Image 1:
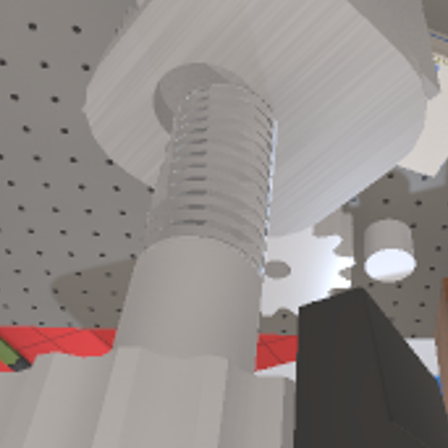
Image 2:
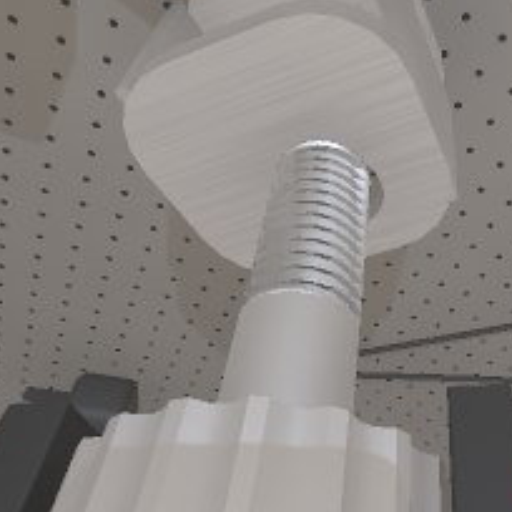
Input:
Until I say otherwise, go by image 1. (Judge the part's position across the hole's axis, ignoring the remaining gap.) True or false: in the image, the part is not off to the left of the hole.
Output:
True

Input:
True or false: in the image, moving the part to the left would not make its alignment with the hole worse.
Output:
True

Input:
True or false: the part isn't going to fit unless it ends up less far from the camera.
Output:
True

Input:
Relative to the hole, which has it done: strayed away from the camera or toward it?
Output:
away

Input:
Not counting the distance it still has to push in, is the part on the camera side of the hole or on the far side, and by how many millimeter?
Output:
On the far side, 2 mm.
